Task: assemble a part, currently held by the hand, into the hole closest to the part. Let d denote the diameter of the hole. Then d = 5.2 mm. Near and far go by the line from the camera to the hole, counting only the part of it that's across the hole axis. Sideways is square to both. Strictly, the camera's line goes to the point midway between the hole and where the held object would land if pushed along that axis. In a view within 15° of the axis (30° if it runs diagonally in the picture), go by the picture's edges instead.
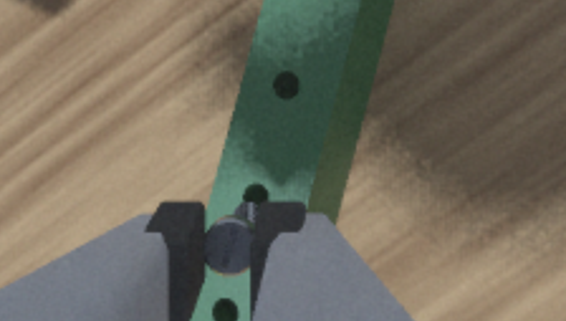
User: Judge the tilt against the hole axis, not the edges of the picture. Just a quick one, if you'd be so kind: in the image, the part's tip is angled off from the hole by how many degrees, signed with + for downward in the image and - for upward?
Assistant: -7°

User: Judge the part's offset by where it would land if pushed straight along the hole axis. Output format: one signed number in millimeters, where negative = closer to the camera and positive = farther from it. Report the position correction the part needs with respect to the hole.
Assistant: 4

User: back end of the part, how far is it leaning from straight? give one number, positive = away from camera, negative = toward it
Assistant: -14°

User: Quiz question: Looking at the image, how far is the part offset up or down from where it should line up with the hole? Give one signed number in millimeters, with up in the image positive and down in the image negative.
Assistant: -2 mm

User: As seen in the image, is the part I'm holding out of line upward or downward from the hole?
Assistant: downward
